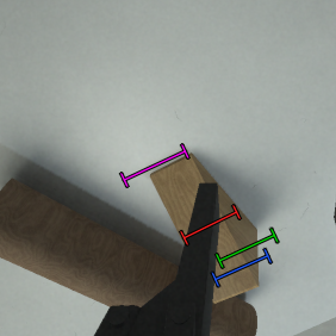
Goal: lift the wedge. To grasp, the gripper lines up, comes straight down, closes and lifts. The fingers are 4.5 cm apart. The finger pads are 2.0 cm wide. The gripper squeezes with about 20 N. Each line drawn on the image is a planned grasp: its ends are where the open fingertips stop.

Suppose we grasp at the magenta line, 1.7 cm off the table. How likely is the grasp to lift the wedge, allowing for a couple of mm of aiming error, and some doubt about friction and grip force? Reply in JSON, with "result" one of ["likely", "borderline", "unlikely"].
{"result": "unlikely"}
